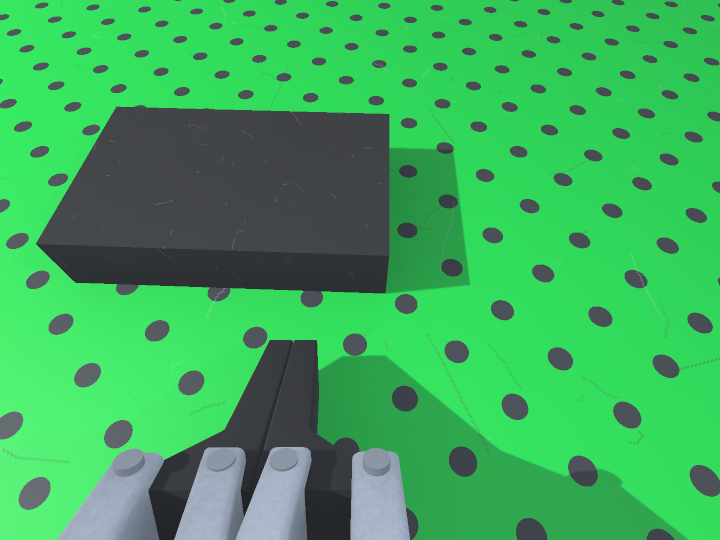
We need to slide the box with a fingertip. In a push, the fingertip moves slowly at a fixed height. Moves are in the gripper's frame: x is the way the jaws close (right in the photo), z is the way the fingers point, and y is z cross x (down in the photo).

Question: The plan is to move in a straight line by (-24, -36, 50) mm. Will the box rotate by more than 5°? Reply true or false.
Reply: false
